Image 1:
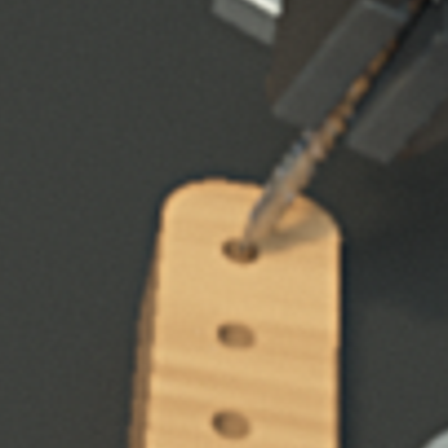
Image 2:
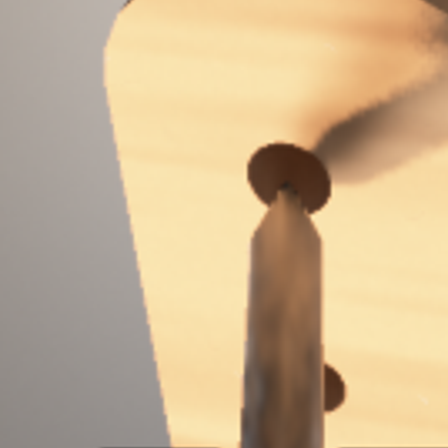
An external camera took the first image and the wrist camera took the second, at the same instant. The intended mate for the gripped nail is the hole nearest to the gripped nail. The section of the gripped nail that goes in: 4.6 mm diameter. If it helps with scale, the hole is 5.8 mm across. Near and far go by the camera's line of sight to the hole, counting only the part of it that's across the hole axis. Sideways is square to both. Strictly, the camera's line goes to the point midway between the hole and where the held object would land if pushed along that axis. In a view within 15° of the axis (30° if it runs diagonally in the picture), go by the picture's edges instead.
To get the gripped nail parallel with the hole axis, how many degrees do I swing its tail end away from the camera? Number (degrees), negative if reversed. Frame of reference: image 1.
-6
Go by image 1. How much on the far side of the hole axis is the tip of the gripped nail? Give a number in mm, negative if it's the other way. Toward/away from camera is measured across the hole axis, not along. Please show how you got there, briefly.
Image 1: tip at (240, 251), hole at (240, 251)
Image 2: tip at (287, 186), hole at (288, 180)
Let g be the gap along the axis, d the offset away from image 1's camera, and s the offset to the right in image 1
s ≈ 0.0 mm
In image 1 it looks -0.1 mm out along the axis: 0.73 g + 0.69 d = -0.1
In image 2 it looks 0.4 mm out along the axis: 0.65 g - 0.73 d - 0.23 s = 0.4
Solving: g = 0.2 mm, d = -0.4 mm
Answer: -0.4
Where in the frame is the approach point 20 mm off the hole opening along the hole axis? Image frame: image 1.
(265, 155)
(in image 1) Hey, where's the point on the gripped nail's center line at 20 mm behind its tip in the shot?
(303, 160)
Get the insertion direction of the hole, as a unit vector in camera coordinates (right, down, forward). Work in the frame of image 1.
[-0.08, 0.69, 0.72]
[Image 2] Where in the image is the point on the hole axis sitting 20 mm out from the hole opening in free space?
(188, 385)
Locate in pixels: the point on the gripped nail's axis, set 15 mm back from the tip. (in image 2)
(284, 327)
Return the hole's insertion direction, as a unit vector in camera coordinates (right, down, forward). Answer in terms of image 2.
[0.28, -0.72, 0.63]
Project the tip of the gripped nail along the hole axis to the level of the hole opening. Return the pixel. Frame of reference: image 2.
(288, 184)
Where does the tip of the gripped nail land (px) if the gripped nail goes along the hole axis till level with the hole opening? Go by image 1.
(240, 253)
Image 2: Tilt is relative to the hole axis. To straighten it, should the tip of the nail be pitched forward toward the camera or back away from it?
The tip should be pitched forward toward the camera.
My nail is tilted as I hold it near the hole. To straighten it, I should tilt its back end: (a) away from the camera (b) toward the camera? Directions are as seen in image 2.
a
